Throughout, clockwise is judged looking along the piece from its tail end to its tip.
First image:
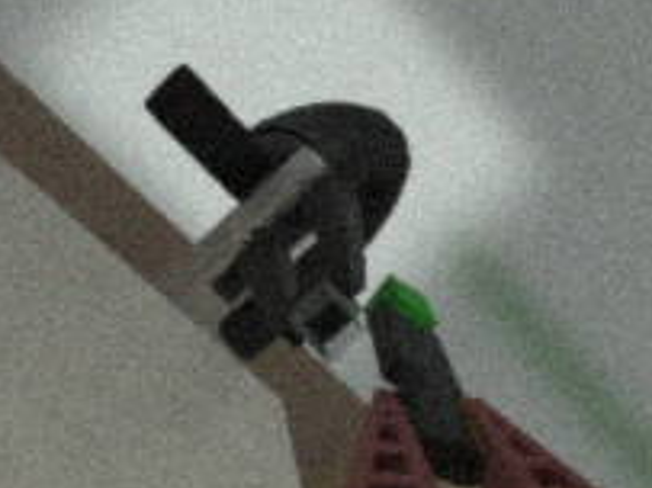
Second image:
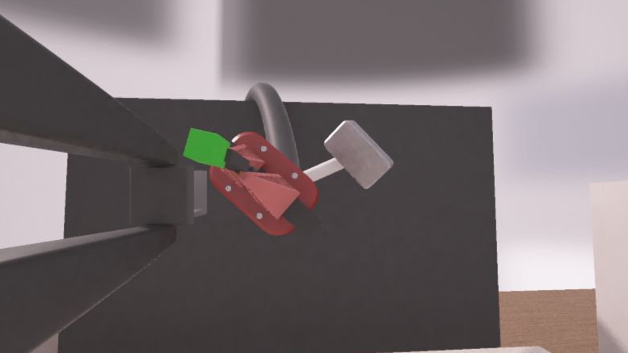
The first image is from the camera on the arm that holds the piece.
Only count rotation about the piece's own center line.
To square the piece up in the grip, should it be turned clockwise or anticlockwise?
Anticlockwise
